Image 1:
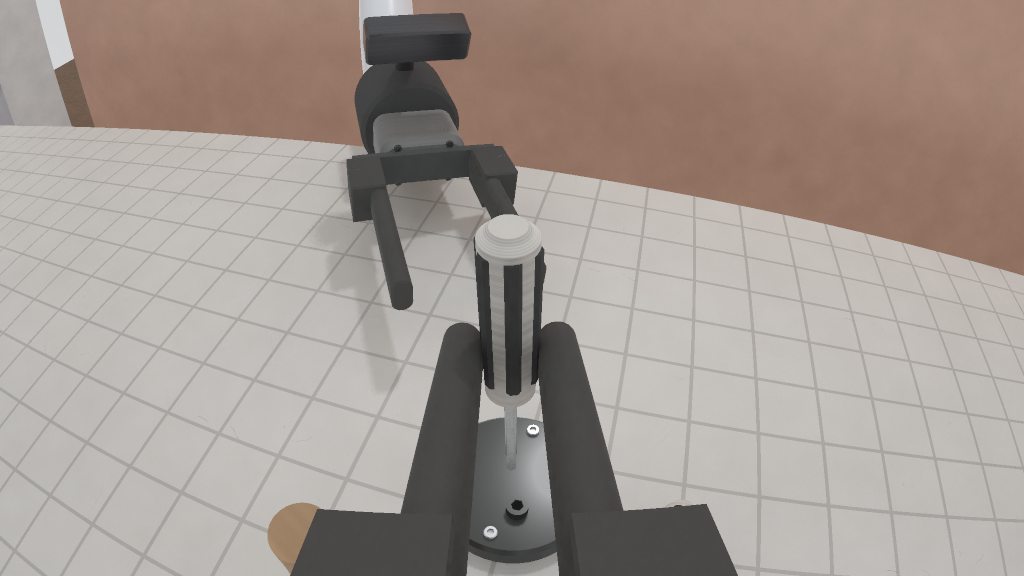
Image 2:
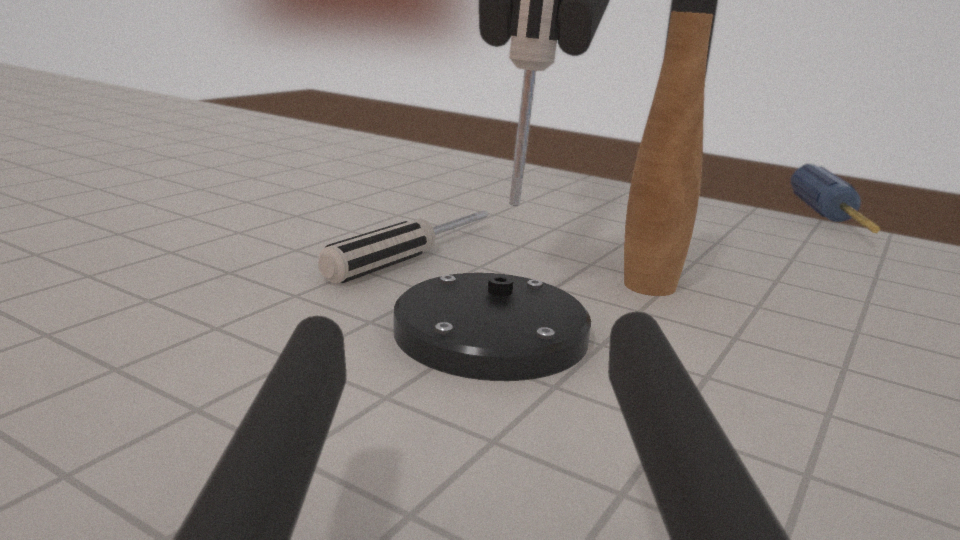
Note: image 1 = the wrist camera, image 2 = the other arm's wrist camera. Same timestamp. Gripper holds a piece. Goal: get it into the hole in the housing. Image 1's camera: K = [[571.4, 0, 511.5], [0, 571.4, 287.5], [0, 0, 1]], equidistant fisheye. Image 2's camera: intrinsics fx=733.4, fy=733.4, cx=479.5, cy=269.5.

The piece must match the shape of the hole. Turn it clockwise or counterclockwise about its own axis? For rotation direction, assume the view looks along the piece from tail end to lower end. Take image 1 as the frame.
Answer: Counterclockwise
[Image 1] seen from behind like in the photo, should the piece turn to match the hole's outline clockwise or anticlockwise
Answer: anticlockwise
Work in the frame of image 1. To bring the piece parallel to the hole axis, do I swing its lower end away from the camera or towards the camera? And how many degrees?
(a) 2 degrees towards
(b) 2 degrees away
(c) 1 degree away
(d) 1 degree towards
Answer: a
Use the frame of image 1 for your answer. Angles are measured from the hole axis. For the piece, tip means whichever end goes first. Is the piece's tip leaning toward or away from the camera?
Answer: It's leaning away from the camera.
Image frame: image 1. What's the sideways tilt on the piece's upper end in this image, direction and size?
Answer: Left, 2°
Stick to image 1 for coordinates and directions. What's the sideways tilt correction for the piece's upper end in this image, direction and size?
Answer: Right, 2°
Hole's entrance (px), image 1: (517, 505)
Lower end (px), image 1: (511, 466)
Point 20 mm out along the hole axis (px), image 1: (518, 481)
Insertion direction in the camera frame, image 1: [-0.02, 0.75, 0.66]
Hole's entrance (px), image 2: (501, 279)
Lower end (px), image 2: (514, 204)
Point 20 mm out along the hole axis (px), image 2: (505, 227)
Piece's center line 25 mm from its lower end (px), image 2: (522, 133)
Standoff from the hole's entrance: 29.2 mm
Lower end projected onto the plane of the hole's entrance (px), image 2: (508, 281)
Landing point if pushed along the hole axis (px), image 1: (509, 502)
